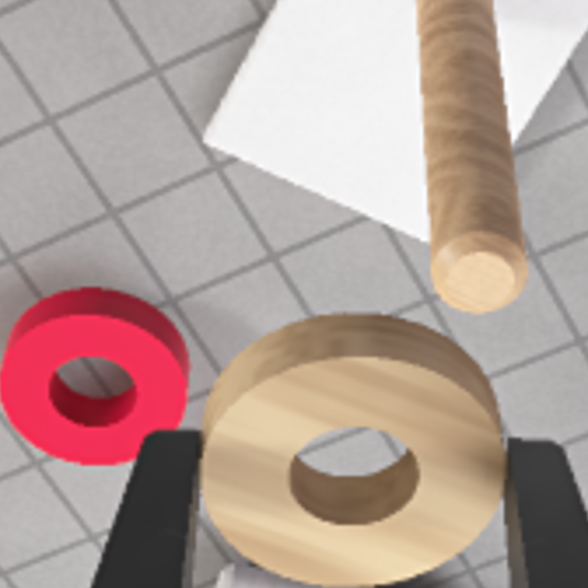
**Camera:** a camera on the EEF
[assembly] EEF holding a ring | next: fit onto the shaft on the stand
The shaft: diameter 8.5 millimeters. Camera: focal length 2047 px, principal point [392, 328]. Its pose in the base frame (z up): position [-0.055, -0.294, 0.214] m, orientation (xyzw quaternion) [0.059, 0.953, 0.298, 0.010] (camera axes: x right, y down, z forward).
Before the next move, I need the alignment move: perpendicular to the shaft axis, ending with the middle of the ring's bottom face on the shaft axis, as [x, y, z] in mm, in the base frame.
[-10.0, 10.9, 0.0]
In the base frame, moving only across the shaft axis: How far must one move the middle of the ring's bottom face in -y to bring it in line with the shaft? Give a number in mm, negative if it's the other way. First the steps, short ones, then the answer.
Move right ≈ 10.7 mm, along [-1.00, 0.07, 0.00]
Move away from the camera ≈ 10.2 mm, along [0.07, 1.00, 0.00]
y: 10.7 × 0.07 + 10.2 × 1.0 = 10.9 mm
Answer: -10.9
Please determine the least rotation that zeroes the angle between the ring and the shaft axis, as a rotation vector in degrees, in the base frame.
[3, 2, 0]
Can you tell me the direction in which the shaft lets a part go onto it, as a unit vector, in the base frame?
[0.00, 0.00, -1.00]
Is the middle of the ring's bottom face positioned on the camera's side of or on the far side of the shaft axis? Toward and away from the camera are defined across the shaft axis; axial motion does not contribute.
camera's side
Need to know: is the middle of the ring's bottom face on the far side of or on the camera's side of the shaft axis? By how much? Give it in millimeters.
10.2 mm to the camera's side
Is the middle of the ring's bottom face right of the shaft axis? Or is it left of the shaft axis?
left
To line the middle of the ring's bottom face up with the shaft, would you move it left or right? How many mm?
10.7 mm right
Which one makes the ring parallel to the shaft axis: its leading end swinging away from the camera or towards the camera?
away
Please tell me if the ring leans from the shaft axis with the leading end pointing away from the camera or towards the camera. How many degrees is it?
3 degrees towards
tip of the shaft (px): [480, 280]
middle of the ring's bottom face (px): [351, 428]
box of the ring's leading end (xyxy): [202, 310, 498, 537]
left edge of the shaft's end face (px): [446, 282]
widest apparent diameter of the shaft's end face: 68 px
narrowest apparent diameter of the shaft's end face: 56 px
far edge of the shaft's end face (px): [481, 308]
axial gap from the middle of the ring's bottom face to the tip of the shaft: 33.7 mm
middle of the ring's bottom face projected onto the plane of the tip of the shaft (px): [351, 186]
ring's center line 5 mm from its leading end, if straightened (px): [351, 472]
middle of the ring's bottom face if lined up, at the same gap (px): [504, 531]
